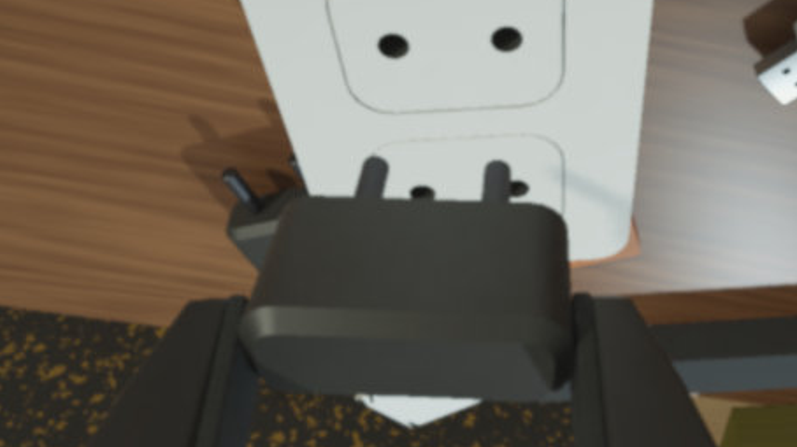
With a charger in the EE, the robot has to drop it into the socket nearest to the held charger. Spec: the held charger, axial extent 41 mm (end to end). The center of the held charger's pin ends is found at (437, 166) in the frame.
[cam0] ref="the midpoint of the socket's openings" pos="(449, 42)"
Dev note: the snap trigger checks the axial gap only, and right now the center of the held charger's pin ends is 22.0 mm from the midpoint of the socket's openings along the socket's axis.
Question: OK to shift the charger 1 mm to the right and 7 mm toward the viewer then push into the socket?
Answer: No. Tilt the charger's back end 4 deg to the right and 11 deg away from the viewer, pivoting on its tip. Roll it 4 deg anticlockwise, as seen from its back end. Then make that move, and guide it straight in.

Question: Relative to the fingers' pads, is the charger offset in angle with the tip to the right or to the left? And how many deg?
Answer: 3 deg right

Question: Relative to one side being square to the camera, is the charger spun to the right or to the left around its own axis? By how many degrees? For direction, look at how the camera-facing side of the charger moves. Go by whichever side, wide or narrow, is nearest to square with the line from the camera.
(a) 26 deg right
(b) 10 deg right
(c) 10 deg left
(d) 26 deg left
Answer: c

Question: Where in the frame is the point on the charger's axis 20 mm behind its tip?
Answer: (423, 251)

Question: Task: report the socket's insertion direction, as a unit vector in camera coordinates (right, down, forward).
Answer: [-0.01, -0.77, 0.63]

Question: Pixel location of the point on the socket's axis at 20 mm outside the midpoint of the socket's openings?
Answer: (447, 126)

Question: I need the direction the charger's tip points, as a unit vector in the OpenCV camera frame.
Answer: [0.05, -0.64, 0.77]

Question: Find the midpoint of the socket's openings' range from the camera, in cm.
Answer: 14.1 cm

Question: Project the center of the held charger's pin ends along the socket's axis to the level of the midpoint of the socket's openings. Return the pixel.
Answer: (441, 74)

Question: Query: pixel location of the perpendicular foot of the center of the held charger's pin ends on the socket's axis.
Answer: (446, 135)
